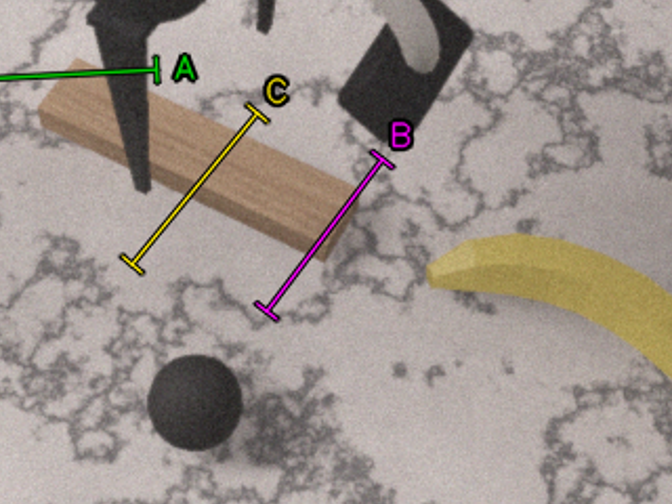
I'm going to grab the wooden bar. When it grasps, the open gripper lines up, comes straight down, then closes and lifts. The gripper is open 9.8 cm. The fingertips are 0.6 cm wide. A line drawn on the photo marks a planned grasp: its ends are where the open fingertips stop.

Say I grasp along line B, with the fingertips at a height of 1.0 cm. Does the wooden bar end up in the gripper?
Yes
